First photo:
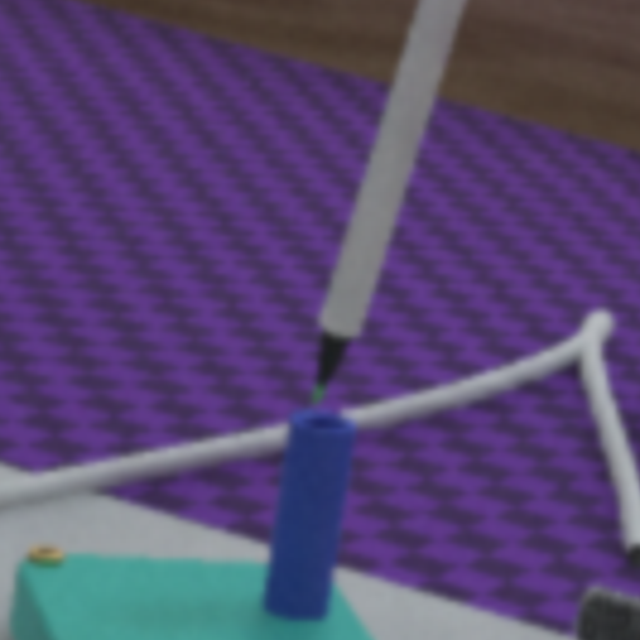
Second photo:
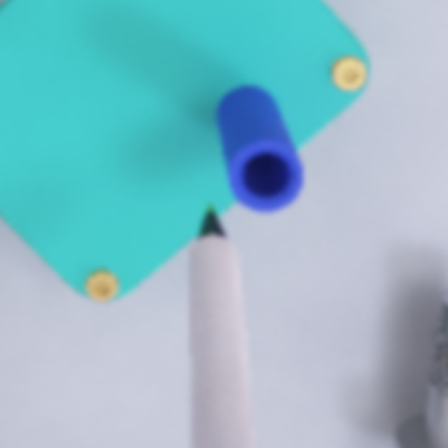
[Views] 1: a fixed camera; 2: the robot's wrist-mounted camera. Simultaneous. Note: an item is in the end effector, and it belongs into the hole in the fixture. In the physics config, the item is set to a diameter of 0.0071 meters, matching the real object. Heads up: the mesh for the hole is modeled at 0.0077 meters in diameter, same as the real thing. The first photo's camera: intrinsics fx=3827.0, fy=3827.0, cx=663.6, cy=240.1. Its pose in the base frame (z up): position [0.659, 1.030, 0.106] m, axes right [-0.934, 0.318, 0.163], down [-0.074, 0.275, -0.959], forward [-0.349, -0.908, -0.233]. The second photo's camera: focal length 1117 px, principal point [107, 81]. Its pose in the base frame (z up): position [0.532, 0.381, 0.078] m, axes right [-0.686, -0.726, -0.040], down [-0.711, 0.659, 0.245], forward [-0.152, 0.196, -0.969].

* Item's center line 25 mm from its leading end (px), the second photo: [215, 299]
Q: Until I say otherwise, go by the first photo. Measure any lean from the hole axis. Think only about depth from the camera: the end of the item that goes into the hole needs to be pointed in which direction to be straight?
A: Toward the camera
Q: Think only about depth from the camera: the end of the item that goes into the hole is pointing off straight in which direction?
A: Away from the camera
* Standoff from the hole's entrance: 6 mm
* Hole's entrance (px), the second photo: [266, 177]
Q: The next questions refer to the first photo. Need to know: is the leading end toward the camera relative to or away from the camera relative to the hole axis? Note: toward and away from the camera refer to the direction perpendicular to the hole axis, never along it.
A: Toward
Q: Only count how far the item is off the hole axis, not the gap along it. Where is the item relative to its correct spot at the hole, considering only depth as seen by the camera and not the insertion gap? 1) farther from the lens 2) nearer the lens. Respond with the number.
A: 2
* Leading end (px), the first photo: [315, 403]
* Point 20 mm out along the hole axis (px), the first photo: [339, 312]
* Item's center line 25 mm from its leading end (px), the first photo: [356, 274]
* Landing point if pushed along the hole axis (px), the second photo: [208, 191]
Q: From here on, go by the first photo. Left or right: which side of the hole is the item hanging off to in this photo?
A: left
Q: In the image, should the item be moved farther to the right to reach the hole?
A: Yes
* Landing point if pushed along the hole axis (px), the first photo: [310, 434]
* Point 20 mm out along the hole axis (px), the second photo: [280, 223]
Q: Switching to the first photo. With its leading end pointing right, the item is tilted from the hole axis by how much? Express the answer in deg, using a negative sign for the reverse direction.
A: -8.4
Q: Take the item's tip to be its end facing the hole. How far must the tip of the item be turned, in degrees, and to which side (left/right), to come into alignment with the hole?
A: 8.4 degrees, right
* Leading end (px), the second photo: [210, 204]
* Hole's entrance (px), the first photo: [323, 421]
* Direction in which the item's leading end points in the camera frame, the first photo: [-0.31, 0.90, 0.31]
